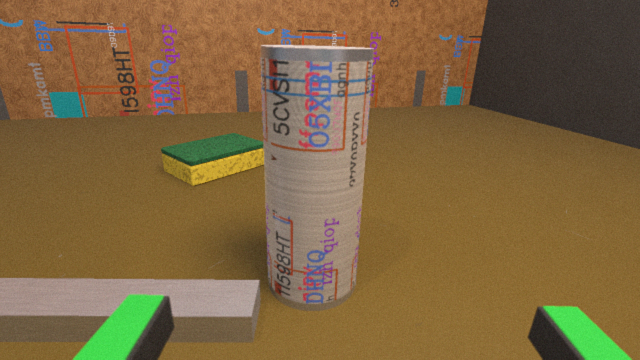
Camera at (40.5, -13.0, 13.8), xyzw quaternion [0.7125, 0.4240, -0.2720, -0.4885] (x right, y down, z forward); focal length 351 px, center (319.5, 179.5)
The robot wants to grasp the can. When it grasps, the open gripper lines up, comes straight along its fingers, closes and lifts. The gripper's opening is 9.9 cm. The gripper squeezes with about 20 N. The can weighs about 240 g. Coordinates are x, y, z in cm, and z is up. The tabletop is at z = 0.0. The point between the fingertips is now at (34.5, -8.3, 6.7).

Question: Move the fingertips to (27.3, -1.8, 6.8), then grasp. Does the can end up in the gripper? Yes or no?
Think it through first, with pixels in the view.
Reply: Open fingertips: (282, 180) and (471, 186)
Their height above the table: 6.8 cm
Way in: a finger hits the can at (279, 200).
Answer: No
